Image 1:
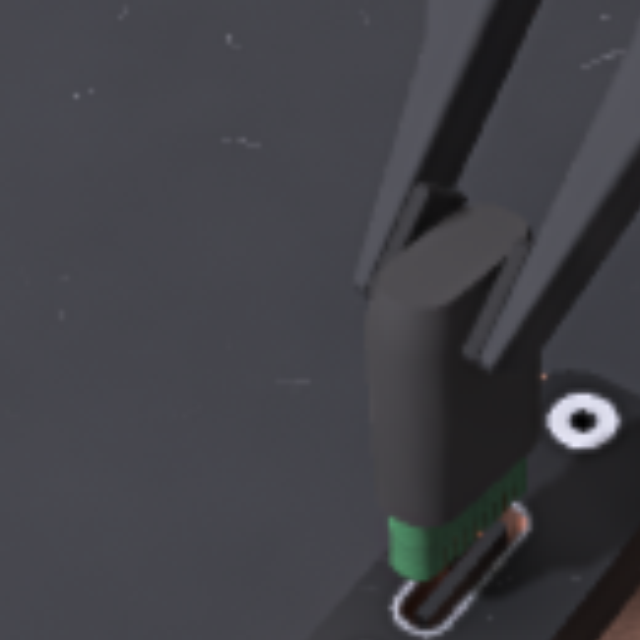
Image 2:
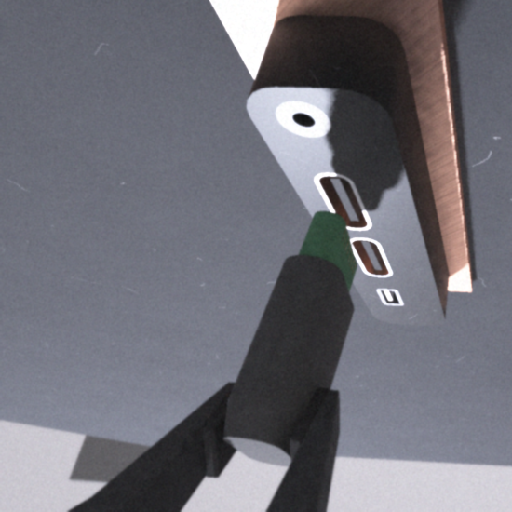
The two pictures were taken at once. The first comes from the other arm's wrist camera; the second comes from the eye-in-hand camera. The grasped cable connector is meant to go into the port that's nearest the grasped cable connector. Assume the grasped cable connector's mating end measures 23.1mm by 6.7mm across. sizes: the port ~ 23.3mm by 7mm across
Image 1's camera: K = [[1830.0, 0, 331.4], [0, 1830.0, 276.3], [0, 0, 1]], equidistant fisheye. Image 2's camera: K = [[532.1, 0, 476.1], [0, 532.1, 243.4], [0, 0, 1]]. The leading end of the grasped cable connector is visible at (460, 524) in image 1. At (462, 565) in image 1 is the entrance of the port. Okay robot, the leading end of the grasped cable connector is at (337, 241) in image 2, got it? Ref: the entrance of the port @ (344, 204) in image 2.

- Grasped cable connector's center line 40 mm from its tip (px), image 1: (455, 292)
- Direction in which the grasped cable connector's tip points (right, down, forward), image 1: [0.06, 0.76, 0.64]
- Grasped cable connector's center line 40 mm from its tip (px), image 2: (275, 420)
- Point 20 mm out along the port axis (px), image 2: (328, 283)
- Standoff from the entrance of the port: 10 mm
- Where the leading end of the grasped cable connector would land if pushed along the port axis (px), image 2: (345, 204)
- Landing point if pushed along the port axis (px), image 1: (462, 565)
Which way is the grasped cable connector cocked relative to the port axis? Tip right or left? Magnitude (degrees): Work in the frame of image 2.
Right, 6.1°
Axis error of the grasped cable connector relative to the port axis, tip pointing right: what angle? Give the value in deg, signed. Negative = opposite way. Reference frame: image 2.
6.1
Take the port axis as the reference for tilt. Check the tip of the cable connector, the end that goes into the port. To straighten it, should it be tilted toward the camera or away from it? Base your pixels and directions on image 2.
Toward the camera
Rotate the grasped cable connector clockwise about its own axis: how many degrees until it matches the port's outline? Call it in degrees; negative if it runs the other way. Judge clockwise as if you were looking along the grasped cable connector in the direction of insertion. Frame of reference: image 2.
-3.7
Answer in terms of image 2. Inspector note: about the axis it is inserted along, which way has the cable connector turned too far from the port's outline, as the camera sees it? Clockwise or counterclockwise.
clockwise
